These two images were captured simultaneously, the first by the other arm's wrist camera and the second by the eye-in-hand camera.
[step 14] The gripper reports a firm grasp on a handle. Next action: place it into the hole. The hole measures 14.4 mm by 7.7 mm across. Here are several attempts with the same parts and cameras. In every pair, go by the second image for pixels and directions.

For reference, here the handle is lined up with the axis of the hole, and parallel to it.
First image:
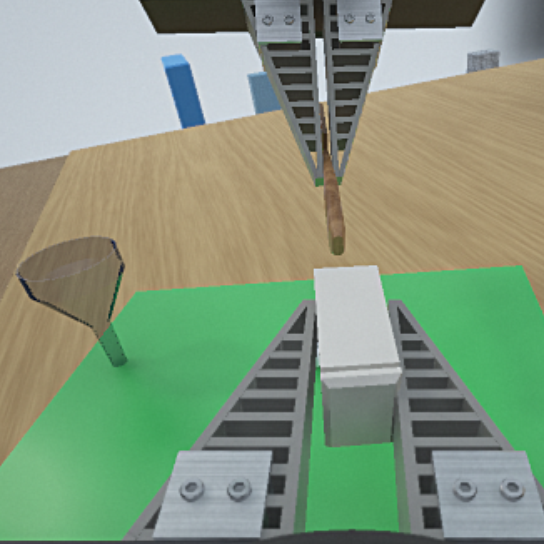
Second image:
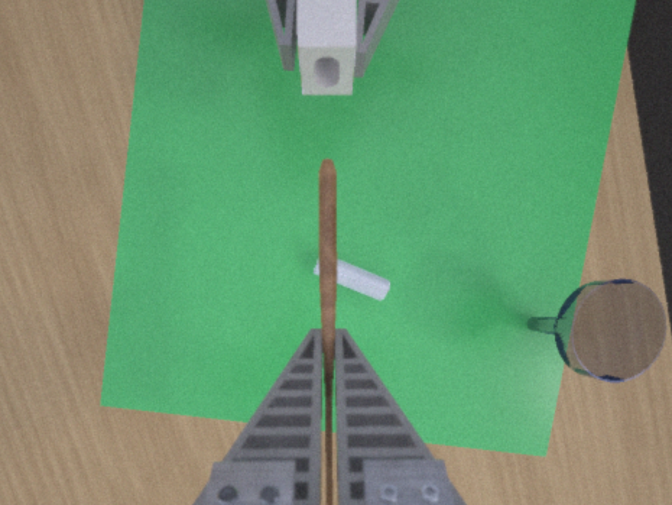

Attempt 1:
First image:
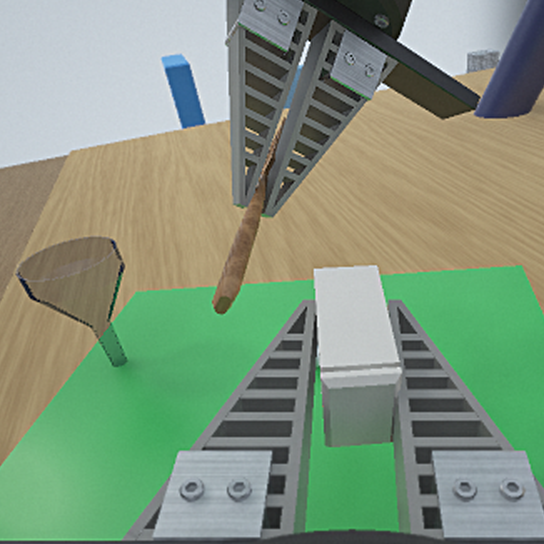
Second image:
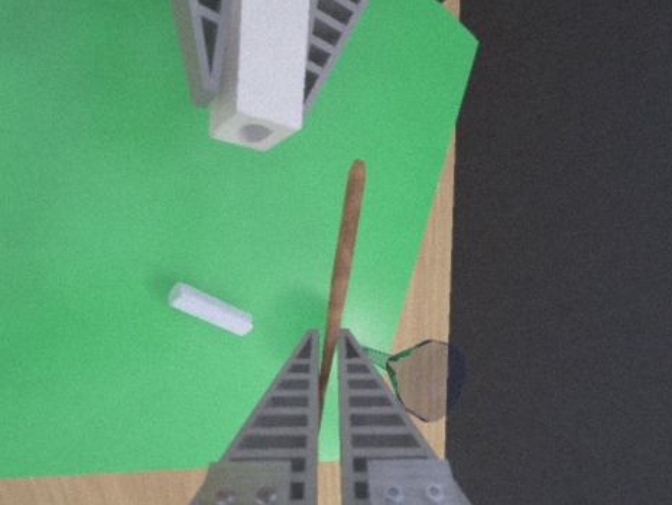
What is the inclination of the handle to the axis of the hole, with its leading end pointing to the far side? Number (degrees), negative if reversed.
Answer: 5
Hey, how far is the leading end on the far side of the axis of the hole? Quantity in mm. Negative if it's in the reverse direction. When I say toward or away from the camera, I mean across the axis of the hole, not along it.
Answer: 15
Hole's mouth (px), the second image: (252, 133)
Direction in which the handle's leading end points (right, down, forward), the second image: [0.16, -0.99, -0.01]

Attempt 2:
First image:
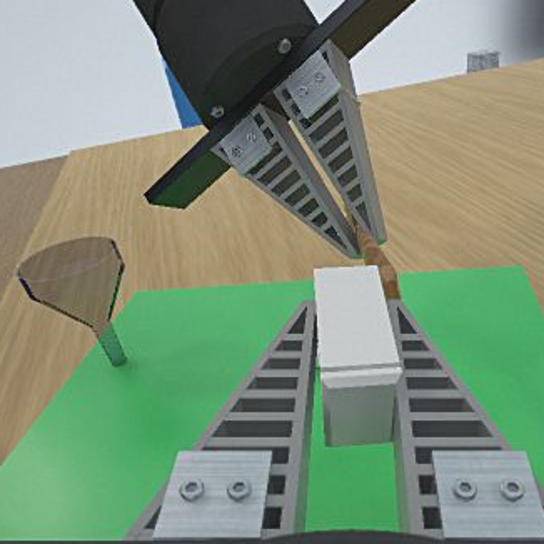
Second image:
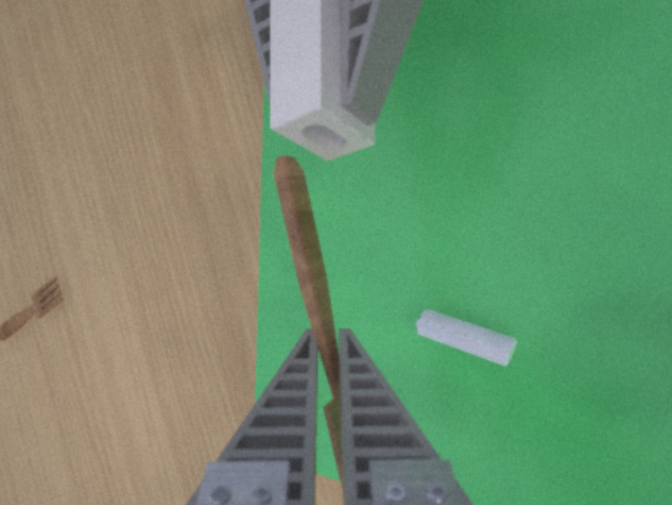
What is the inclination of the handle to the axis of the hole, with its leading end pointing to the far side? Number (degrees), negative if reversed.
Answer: -11
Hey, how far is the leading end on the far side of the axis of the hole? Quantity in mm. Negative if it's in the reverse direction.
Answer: 8
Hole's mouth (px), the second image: (324, 137)
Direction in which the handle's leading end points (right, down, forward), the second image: [-0.21, -0.96, -0.19]

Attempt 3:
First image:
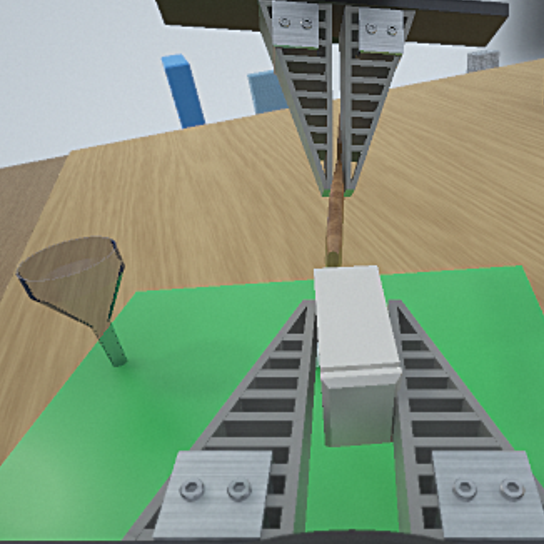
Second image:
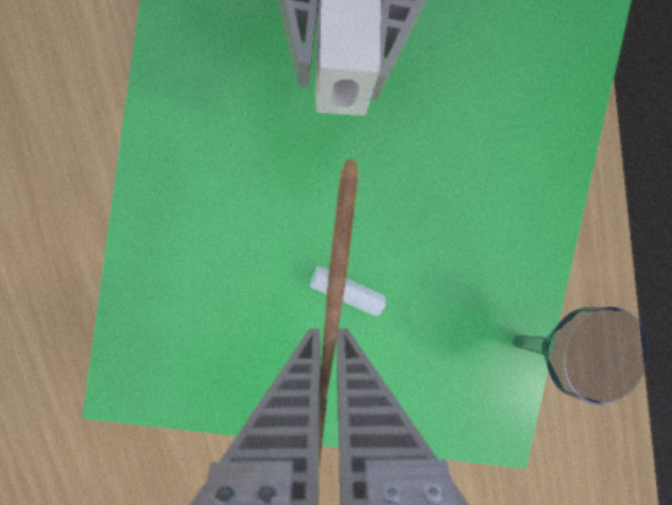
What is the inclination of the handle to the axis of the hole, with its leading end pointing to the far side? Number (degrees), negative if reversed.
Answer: 0
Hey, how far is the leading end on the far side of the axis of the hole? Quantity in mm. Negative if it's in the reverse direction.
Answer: 1
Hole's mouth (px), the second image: (344, 93)
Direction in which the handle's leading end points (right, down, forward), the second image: [0.12, -0.99, 0.01]

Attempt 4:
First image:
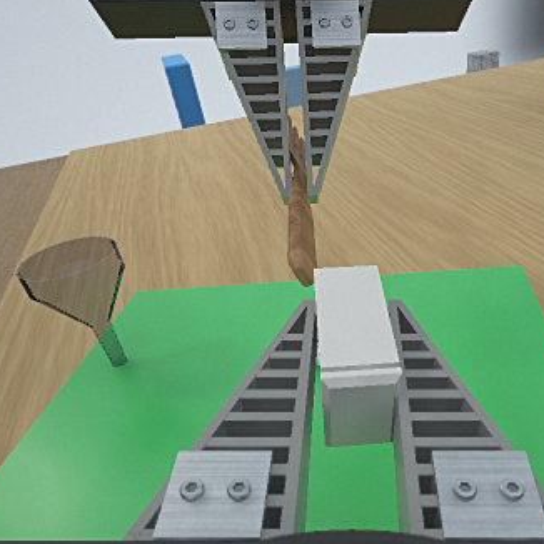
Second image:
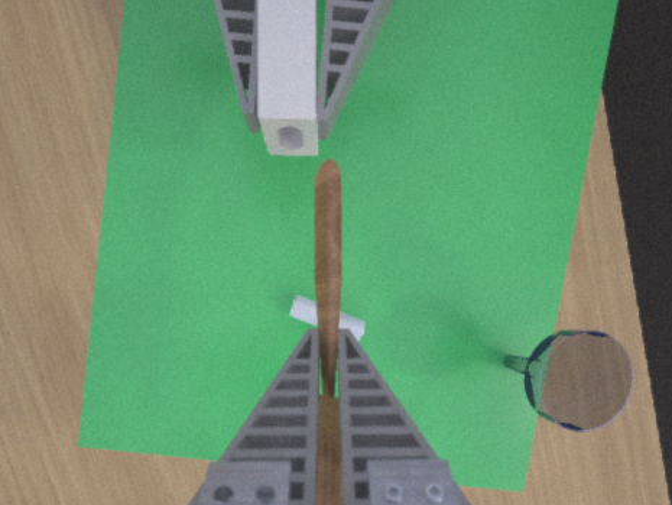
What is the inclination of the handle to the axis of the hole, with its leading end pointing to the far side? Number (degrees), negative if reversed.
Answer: 0
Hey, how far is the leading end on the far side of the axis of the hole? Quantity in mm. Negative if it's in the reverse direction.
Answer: -3
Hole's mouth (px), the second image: (290, 138)
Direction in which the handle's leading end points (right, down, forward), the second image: [-0.01, -1.00, 0.02]

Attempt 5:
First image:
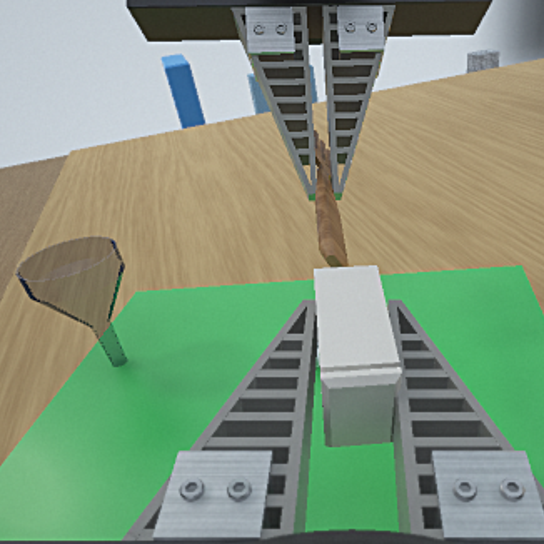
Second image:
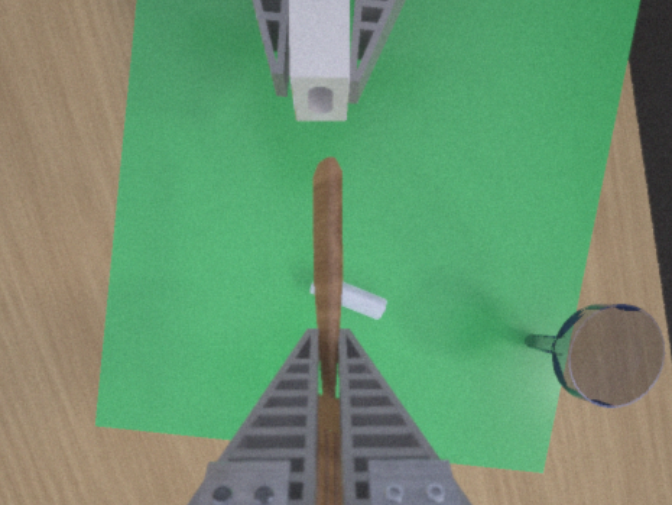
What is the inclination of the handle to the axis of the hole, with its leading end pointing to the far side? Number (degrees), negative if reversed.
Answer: -1
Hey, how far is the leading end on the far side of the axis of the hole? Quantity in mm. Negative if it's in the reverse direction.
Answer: 0
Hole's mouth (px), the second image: (320, 100)
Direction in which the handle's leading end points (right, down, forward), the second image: [-0.01, -1.00, -0.03]
